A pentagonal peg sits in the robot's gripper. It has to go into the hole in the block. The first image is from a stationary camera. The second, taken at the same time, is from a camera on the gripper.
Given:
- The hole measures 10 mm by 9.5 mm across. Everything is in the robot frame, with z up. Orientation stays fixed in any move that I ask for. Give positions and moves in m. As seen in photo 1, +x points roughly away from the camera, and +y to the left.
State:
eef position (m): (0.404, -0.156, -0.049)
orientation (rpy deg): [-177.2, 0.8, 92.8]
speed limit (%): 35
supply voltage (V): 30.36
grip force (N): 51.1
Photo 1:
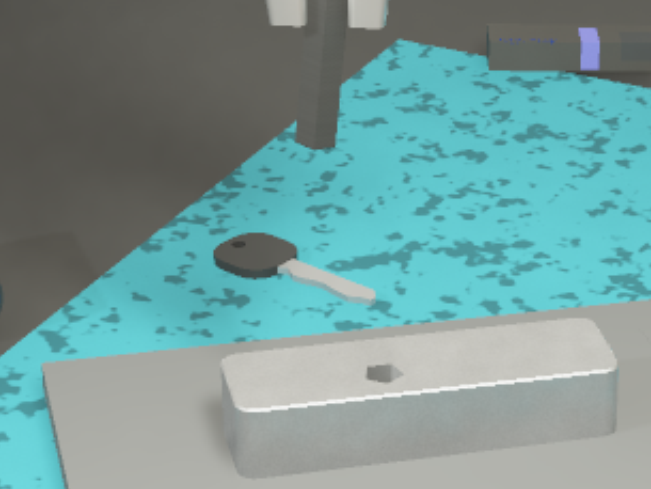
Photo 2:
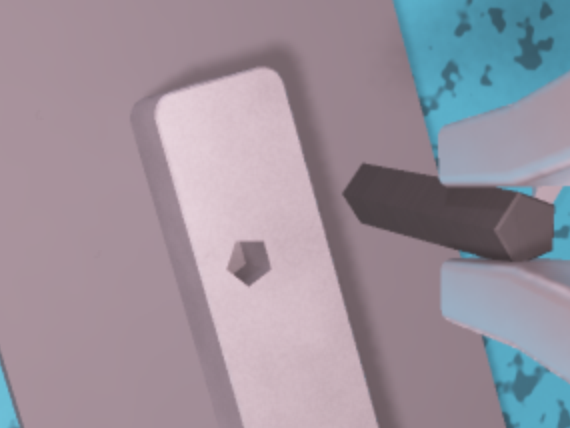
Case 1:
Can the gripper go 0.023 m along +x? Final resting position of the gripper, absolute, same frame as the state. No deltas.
(0.427, -0.156, -0.049)
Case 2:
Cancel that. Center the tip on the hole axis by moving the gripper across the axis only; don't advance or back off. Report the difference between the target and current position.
(0.005, -0.015, 0.000)
